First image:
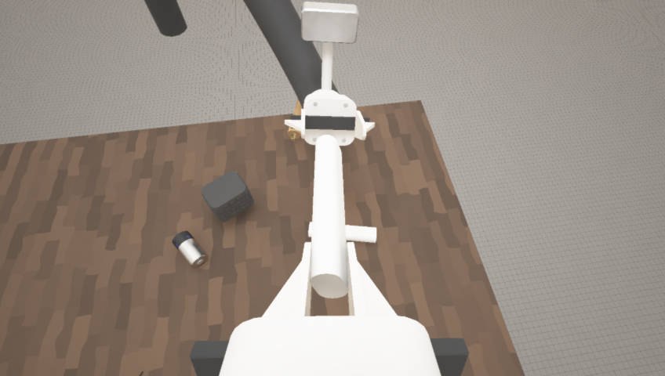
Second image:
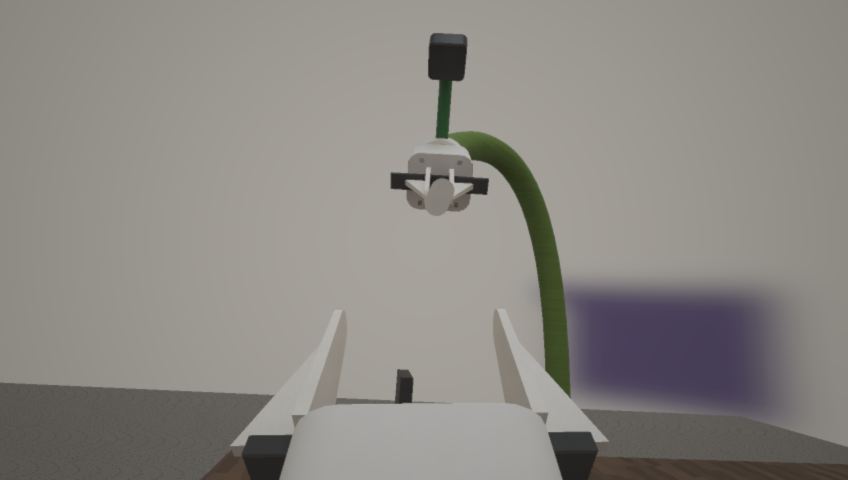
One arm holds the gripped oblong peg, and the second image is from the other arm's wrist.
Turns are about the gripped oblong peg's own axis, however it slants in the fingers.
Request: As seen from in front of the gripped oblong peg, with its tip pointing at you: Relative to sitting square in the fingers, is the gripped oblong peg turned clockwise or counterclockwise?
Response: Clockwise
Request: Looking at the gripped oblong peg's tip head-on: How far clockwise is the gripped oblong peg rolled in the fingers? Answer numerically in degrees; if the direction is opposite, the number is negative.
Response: +19
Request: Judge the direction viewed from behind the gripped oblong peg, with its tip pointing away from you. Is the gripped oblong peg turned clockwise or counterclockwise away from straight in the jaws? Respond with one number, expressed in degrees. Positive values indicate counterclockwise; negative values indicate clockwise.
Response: +19
